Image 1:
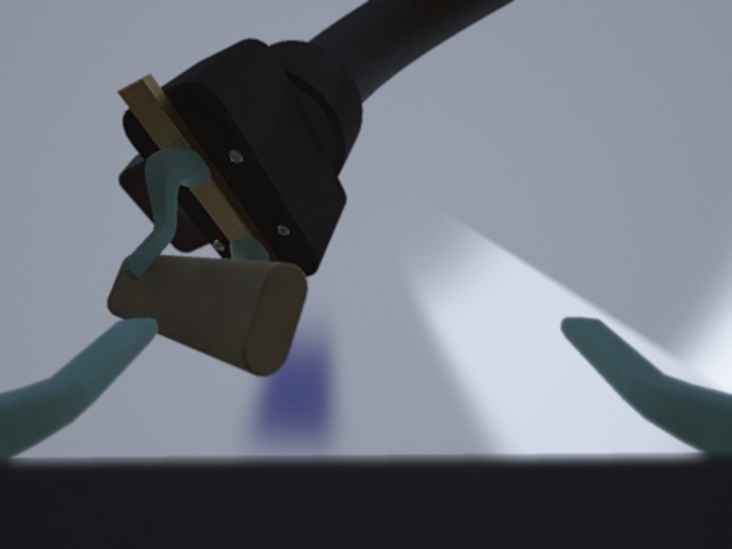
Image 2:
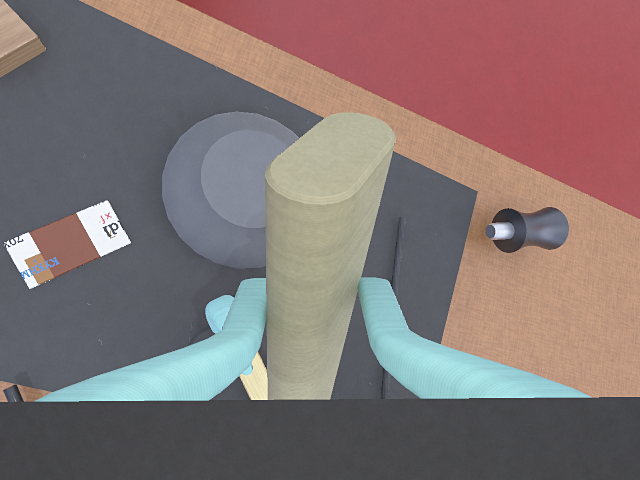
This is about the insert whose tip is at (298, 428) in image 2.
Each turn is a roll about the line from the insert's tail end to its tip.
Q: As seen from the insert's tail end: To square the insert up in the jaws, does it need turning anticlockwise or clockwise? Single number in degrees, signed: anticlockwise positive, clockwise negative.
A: +27.5
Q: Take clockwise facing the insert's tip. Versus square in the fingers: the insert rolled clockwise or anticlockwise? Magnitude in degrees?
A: anticlockwise, 27.5°
